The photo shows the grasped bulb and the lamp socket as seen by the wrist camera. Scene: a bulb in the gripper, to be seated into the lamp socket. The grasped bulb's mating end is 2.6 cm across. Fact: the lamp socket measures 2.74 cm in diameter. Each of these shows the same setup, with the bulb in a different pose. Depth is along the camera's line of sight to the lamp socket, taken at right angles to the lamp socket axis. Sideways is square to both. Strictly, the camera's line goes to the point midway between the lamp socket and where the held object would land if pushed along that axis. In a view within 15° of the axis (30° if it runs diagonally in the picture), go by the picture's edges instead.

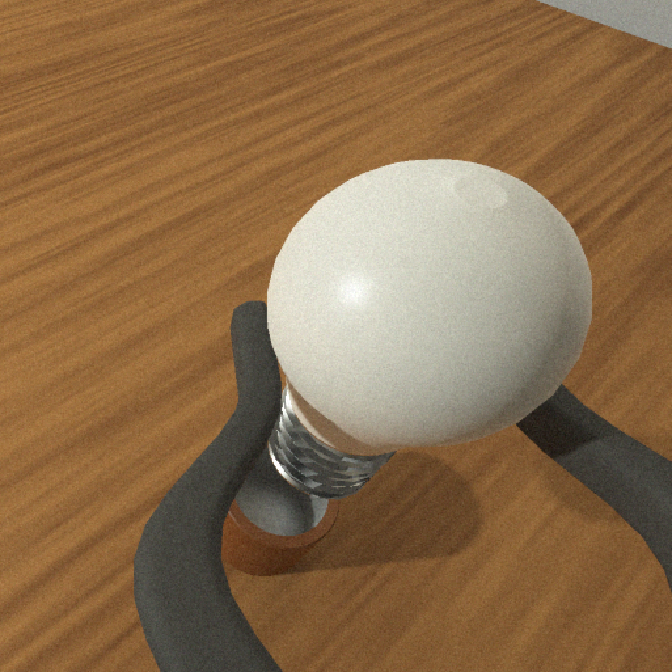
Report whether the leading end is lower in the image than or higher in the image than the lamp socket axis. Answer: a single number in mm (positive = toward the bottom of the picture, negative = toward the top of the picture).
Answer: 0.3

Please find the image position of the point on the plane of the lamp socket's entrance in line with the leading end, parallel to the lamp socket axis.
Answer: (292, 487)

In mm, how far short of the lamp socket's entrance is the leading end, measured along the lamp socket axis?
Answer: 26.1 mm

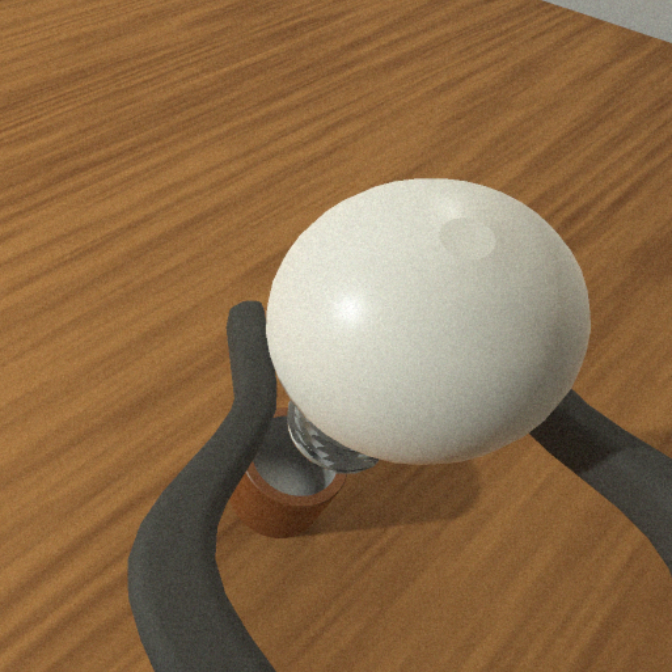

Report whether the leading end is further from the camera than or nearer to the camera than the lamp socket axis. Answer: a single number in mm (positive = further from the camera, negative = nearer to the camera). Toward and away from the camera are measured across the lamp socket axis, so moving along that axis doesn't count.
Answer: -5.4

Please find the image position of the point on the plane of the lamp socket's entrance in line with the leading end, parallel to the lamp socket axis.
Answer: (303, 477)

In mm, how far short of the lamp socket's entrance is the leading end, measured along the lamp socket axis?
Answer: 36.3 mm

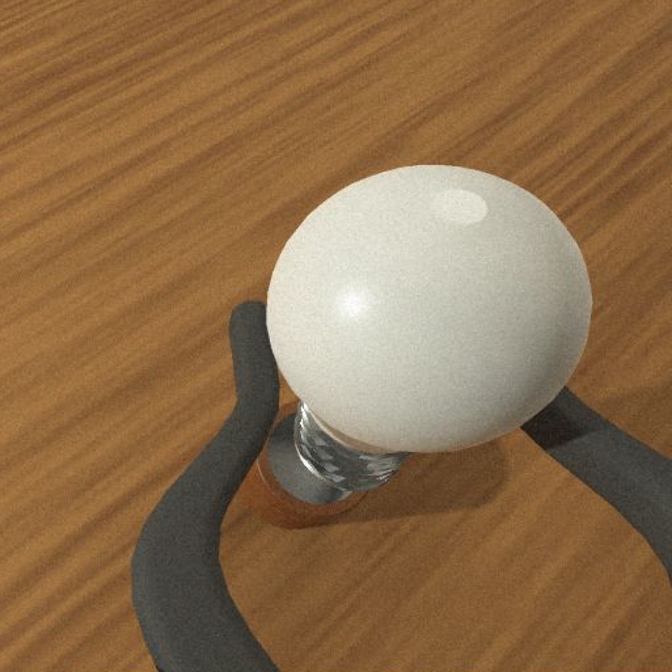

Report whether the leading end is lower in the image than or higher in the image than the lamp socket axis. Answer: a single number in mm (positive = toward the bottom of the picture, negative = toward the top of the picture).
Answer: 2.1

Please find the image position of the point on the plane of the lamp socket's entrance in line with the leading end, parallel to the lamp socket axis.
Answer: (317, 462)

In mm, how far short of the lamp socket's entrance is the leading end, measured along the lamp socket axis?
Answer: 23.7 mm

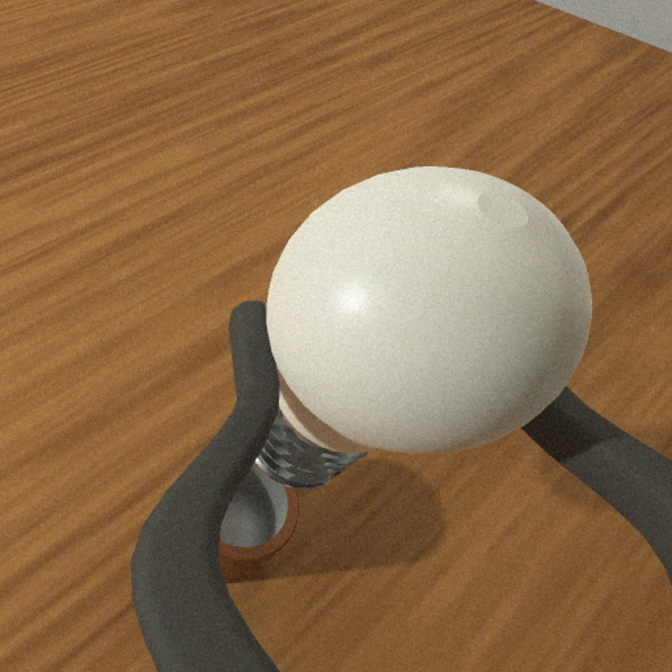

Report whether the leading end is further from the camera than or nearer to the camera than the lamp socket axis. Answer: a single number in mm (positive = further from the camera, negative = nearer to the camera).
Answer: 9.1

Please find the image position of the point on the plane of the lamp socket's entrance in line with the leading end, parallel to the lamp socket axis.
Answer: (267, 480)

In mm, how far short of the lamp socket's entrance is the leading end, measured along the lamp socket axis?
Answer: 28.9 mm

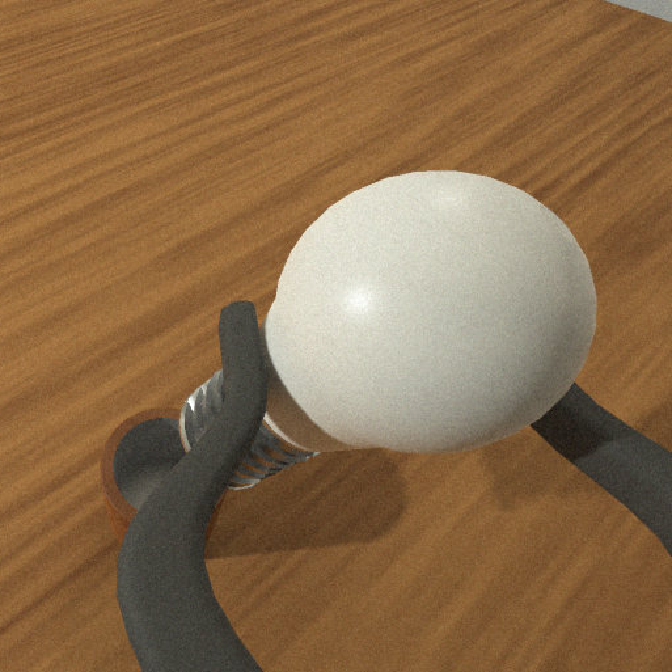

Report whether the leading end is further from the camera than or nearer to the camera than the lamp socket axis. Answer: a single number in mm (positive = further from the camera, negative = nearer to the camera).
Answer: 3.4

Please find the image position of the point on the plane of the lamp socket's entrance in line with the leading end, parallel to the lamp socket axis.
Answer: (215, 462)

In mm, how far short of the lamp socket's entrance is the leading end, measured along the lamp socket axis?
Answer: 15.3 mm

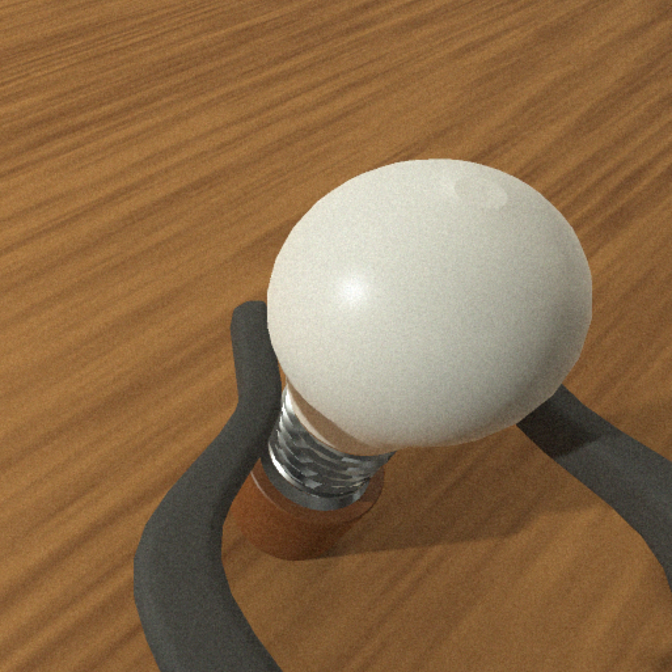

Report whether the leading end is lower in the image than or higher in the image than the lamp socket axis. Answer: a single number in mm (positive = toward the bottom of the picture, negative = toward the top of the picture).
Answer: 0.0

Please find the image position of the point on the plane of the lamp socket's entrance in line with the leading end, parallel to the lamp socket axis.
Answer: (314, 455)

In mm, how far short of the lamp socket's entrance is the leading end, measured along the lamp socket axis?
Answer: 3.9 mm

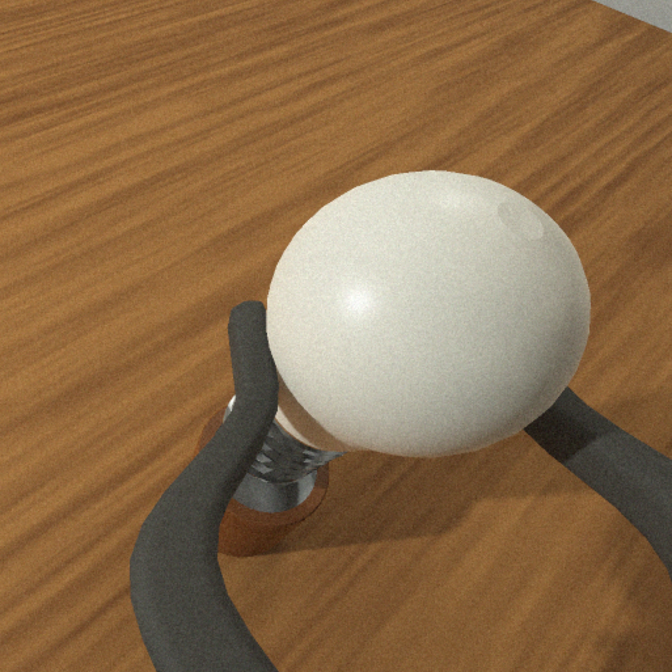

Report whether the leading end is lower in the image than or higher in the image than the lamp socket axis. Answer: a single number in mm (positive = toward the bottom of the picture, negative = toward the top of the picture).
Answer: -3.4

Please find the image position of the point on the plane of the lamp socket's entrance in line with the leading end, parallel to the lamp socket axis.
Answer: (261, 445)

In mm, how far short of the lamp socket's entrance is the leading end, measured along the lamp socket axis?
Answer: 7.2 mm

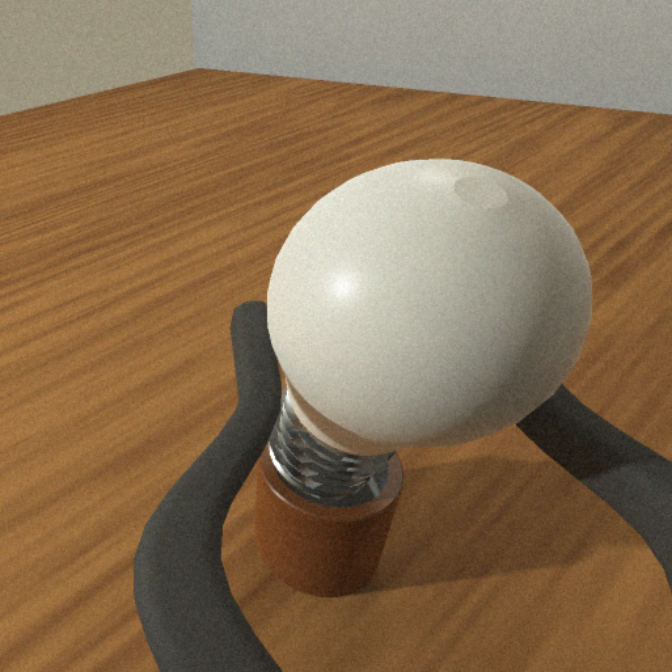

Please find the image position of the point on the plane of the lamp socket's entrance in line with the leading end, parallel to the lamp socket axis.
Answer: (317, 459)

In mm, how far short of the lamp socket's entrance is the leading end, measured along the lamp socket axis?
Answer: 3.8 mm
